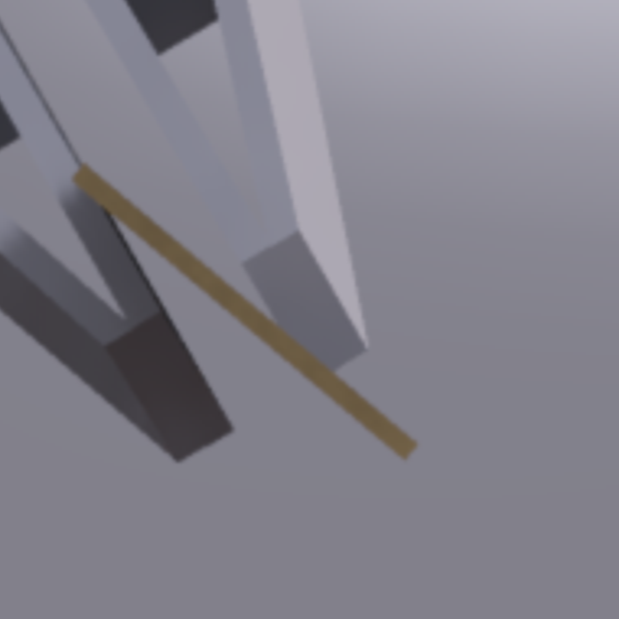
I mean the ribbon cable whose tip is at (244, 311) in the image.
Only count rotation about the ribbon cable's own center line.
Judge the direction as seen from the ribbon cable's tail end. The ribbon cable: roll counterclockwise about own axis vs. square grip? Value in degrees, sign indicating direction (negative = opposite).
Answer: -19

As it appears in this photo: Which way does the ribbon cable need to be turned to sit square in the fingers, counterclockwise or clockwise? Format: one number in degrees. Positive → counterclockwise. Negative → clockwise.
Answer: -19

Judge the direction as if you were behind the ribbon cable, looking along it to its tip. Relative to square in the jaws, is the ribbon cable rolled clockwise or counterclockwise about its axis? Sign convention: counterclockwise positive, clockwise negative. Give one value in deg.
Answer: -19

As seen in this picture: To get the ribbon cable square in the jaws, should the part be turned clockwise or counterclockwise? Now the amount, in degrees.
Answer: 19° clockwise
